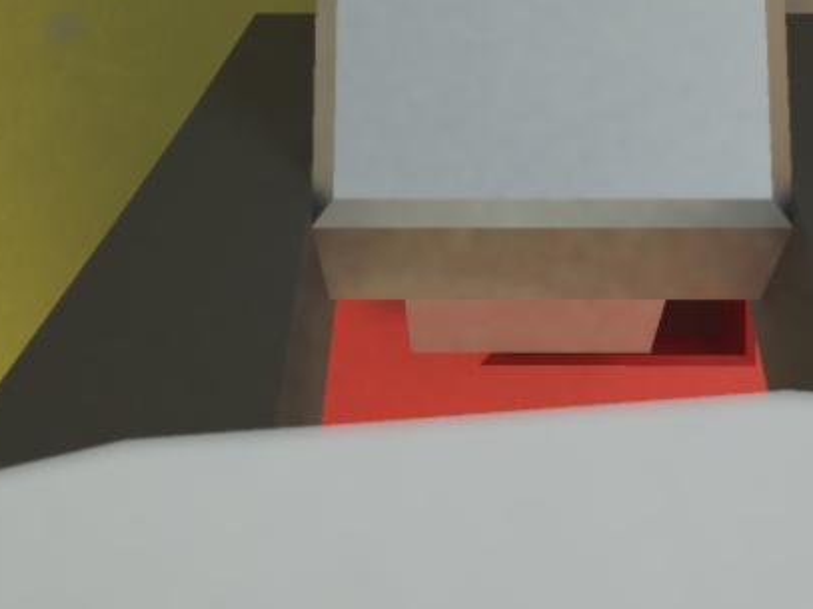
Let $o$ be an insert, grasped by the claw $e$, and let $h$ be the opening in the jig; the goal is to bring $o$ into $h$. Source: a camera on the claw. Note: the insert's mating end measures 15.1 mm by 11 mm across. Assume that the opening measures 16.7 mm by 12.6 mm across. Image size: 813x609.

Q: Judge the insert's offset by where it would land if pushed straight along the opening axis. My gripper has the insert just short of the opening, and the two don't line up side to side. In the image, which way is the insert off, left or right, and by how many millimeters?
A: Left, 5.7 mm

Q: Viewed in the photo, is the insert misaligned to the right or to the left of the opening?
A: Left

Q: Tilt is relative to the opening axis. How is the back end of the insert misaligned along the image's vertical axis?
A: Tilted up
